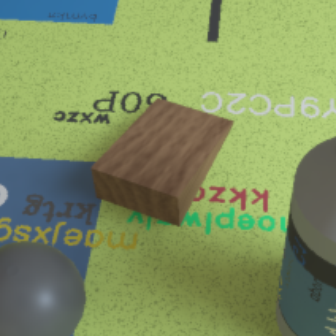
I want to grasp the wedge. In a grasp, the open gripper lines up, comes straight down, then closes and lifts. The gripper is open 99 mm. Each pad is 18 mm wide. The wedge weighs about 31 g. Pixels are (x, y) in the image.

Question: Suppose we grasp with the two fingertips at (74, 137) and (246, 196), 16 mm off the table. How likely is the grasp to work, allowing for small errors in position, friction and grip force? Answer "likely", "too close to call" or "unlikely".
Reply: likely
